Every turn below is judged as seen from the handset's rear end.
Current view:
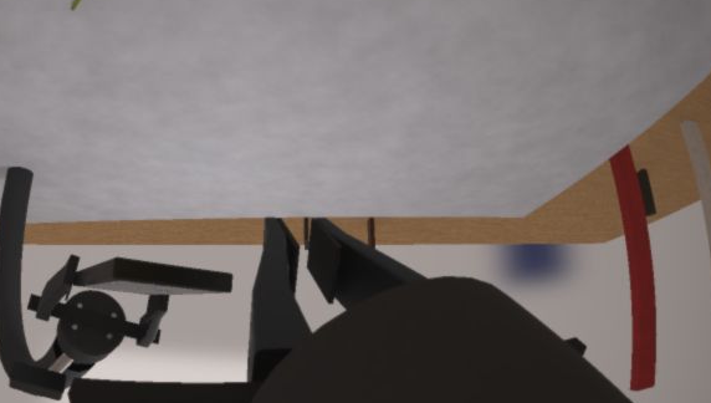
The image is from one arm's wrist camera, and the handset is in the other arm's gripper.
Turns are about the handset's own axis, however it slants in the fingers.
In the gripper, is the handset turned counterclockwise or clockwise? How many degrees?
9.3° clockwise
